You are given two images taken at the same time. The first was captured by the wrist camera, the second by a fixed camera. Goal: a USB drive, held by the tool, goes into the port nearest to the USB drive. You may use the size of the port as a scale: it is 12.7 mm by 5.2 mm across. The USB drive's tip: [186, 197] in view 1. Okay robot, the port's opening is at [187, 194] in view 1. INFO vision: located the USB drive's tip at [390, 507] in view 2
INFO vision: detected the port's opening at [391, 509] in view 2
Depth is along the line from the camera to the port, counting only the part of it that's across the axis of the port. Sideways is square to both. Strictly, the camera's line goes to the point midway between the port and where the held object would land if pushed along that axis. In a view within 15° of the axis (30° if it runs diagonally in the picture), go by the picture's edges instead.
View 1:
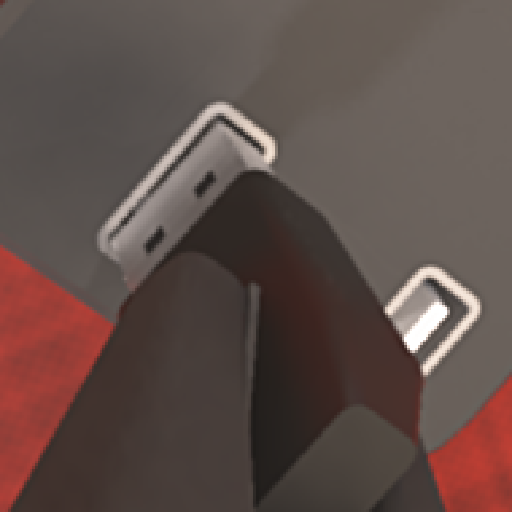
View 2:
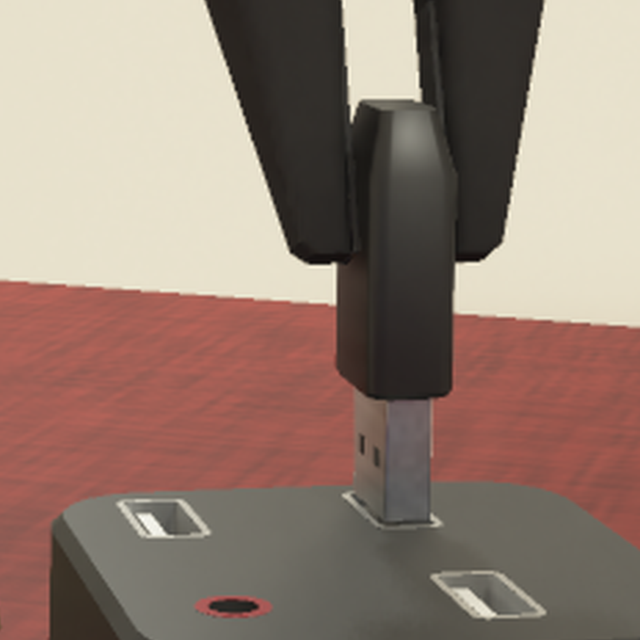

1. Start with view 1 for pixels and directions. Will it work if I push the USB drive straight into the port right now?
Yes. It's lined up and straight, so guide it straight in.
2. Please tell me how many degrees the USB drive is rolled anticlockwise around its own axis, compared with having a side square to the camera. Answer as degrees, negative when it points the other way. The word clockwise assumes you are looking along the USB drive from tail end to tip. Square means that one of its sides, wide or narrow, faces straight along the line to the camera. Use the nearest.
24
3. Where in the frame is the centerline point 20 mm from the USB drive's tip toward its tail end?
[250, 325]
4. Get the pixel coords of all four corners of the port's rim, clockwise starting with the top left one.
[217, 109], [269, 149], [156, 278], [103, 240]
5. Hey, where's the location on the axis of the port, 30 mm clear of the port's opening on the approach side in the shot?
[283, 398]
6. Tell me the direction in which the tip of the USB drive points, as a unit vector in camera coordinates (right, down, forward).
[-0.28, -0.27, 0.92]
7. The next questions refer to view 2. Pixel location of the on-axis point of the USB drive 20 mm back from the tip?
[394, 301]
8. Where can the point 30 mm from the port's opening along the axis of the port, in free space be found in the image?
[402, 199]
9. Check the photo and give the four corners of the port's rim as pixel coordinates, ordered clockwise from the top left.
[348, 494], [399, 492], [436, 525], [383, 527]
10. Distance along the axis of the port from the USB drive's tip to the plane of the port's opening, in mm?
0.2 mm
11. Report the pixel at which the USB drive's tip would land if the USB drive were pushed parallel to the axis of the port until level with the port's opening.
[390, 509]
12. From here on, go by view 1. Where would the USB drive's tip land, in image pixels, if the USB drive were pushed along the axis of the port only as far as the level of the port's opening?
[186, 196]
